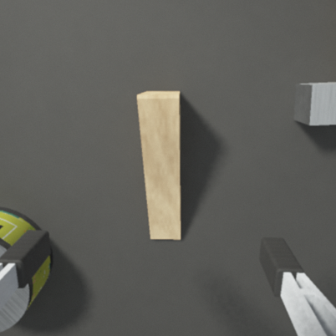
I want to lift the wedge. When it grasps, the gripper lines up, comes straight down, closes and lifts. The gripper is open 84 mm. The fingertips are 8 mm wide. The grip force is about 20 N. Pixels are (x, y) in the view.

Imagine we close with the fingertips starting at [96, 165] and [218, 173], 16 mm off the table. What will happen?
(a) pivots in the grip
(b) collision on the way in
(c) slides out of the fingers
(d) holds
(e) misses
d
